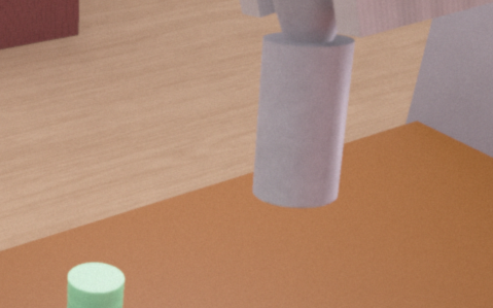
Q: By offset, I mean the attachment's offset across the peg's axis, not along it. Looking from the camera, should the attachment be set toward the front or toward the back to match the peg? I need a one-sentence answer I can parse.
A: It should be set toward the front.

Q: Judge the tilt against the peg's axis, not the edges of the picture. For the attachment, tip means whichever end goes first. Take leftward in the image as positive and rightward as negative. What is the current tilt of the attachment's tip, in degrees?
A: -4.3°

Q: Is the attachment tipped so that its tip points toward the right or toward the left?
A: Its tip points toward the right.

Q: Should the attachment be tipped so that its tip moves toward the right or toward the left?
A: Its tip should move toward the left.

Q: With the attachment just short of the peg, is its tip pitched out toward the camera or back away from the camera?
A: Out toward the camera

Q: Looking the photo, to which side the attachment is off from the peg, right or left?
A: Right

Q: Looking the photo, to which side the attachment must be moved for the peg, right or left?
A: Left
